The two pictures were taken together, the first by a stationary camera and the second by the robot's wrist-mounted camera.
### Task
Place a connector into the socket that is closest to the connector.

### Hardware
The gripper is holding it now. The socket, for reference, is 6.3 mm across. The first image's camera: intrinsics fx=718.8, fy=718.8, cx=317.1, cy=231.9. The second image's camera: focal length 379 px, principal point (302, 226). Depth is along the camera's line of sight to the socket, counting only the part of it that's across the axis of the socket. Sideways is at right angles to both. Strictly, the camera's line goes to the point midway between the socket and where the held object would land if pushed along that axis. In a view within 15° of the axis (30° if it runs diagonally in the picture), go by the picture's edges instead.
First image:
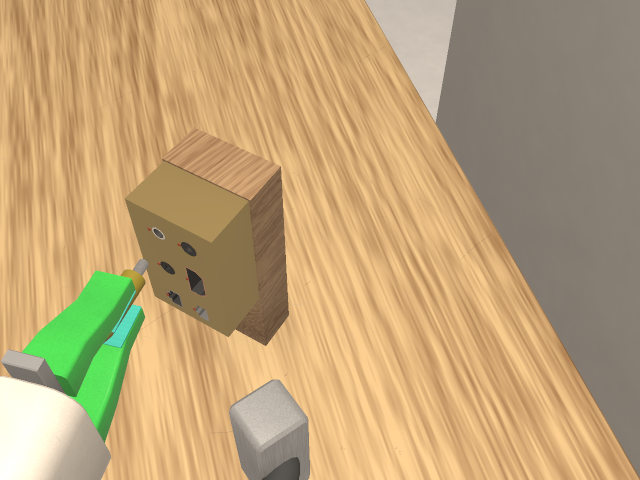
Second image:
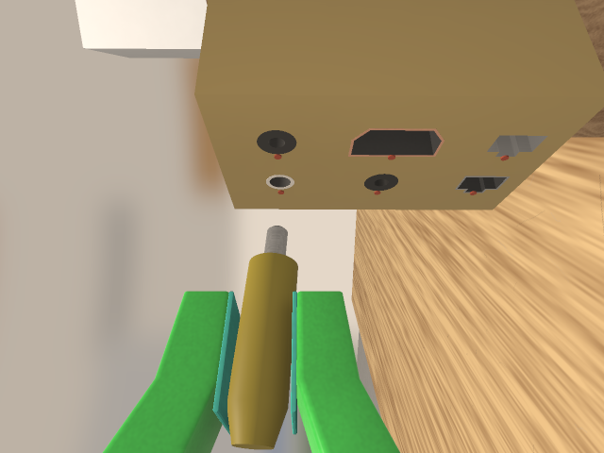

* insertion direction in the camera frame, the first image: [0.52, -0.66, 0.54]

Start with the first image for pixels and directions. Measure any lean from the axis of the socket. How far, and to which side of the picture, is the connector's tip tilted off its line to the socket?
9° to the left
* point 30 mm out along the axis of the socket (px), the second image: (277, 280)
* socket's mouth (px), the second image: (280, 182)
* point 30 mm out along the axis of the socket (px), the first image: (119, 273)
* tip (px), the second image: (277, 229)
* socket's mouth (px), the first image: (158, 233)
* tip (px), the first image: (144, 261)

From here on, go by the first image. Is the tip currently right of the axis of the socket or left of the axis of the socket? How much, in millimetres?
right, 5 mm

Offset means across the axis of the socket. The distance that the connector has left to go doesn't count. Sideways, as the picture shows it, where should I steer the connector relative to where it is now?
Further left
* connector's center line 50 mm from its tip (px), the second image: (252, 446)

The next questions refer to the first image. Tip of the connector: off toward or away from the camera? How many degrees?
Away, 10°

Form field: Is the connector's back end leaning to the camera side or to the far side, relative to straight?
The back end leans 10° to the camera side.
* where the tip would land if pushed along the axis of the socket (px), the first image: (167, 238)
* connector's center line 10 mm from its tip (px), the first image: (135, 276)
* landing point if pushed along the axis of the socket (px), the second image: (279, 172)

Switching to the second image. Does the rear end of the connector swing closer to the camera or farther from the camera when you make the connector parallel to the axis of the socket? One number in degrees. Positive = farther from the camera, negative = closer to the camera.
13

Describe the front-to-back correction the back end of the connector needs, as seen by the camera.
Leaning away from the camera

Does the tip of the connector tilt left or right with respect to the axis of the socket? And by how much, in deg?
right, 4 degrees

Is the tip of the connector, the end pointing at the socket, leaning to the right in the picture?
Yes
